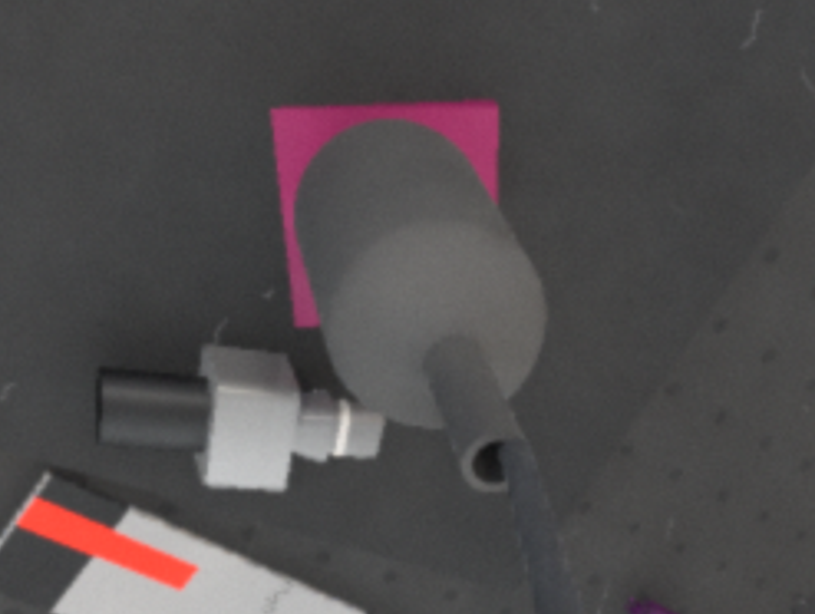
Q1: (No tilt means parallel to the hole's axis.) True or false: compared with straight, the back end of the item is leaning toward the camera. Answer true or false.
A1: true
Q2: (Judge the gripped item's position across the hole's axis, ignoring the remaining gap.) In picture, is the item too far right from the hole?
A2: Yes
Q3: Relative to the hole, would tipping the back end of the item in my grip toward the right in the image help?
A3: Yes
